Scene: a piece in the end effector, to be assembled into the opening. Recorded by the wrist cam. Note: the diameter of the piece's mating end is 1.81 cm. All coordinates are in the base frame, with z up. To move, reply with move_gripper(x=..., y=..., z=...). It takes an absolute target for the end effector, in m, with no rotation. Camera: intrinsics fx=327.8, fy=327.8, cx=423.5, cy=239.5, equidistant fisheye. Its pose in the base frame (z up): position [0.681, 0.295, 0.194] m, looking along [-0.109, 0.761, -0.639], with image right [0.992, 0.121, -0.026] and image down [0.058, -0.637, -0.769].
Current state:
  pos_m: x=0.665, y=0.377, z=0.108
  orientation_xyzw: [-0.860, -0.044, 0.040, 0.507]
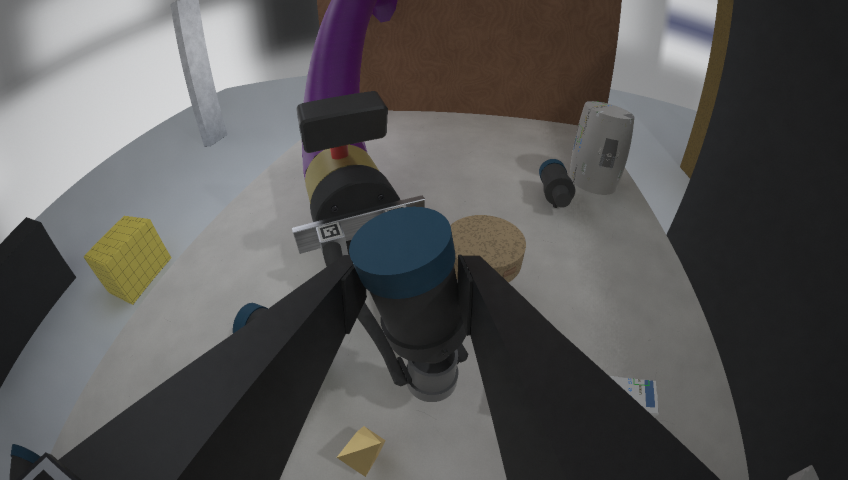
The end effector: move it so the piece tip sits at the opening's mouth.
move_gripper(x=0.665, y=0.377, z=0.101)
